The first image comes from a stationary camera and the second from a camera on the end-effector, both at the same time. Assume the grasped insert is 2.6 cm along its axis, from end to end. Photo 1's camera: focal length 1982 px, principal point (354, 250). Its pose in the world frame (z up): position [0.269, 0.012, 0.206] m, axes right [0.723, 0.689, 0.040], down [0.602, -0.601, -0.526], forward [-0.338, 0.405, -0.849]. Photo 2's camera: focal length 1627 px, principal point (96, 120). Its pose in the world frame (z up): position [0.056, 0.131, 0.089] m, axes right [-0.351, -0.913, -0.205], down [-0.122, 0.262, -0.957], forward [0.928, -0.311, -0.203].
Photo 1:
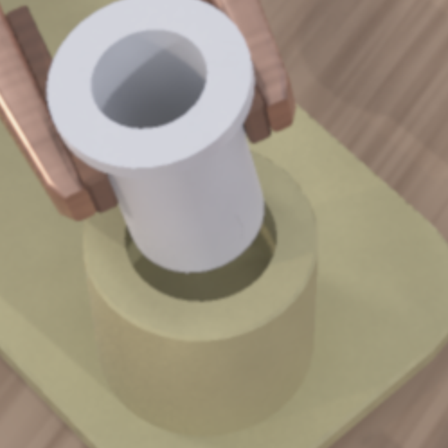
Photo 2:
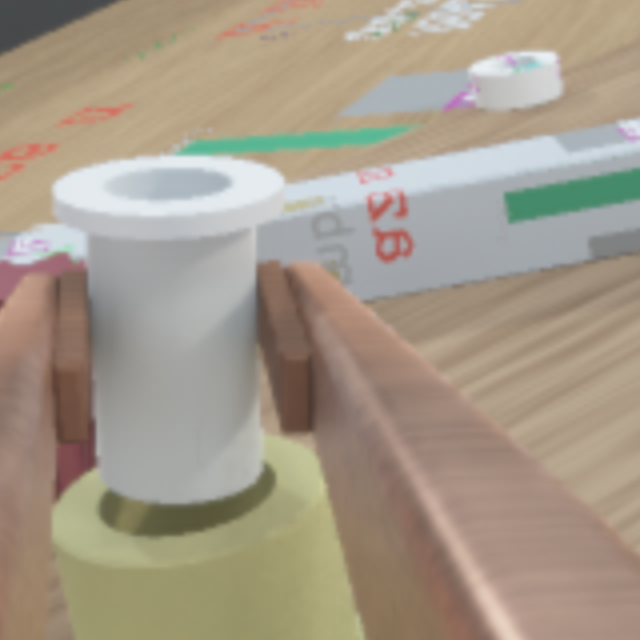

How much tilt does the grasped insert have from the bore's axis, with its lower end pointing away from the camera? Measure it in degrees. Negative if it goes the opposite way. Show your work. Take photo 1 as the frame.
If it were straight, the grasped insert would be seen about 33° from end-on
It's seen about 31° from end-on
Its top leans 33 - 31 = 2° closer to the camera, so its lower end points farther from the camera
So: +2
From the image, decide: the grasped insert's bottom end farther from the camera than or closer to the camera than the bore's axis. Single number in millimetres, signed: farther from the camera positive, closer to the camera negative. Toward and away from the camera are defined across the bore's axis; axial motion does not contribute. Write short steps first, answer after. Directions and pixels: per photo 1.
Photo 1: lower end at (196, 211), bore at (201, 236)
Photo 2: lower end at (179, 467), bore at (186, 492)
Let g be the gap along the axis, d the offset away from photo 1's camera, and s the offset to the right in photo 1
s ≈ -0.4 mm
In photo 1 it looks 2.6 mm out along the axis: 0.53 g + 0.85 d = 2.6
In photo 2 it looks 2.2 mm out along the axis: 0.91 g - 0.39 d + 0.16 s = 2.2
Solving: g = 3.0 mm, d = 1.2 mm
So: +1.2
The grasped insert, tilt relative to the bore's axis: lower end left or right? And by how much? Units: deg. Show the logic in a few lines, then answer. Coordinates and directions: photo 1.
Lower end at (196, 211)
20 mm back along its center line: (160, 111)
If it were straight, that would be at (190, 100)
The difference has a component of 30.6 px left
At about 10.32 px/mm, that's 30.6 / 10.32 = 3.0 mm
Its top leans asin(3.0 / 20) = 9° that way, so its lower end points right
So: 9 degrees right
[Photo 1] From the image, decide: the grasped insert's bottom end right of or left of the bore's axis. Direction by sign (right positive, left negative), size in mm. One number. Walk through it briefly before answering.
Lower end at (196, 211), bore at (201, 236)
Gap along the axis ≈ 3.0 mm
Pushed straight in, it lands at (197, 226)
Its miss has a component of 3.4 px left
Scale that way ≈ 9.37 px/mm
Offset = 3.4 / 9.37 = 0.4 mm
So: -0.4
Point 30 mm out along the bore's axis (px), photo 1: (192, 66)
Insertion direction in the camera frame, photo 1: [-0.04, 0.53, 0.85]
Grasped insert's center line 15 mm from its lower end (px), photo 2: (173, 305)
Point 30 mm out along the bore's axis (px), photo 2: (118, 172)
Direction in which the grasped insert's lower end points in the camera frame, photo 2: [0.05, 0.98, 0.21]
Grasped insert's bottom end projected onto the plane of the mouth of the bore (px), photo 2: (186, 498)
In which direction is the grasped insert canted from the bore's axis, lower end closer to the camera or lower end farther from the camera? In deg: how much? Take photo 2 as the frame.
1 degree farther
